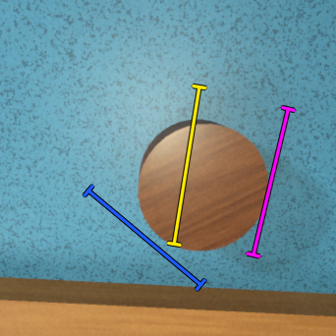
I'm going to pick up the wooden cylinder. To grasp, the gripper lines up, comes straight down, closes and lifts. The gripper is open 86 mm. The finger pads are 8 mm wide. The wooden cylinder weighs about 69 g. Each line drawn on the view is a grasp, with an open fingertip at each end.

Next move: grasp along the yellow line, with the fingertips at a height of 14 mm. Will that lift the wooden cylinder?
Yes
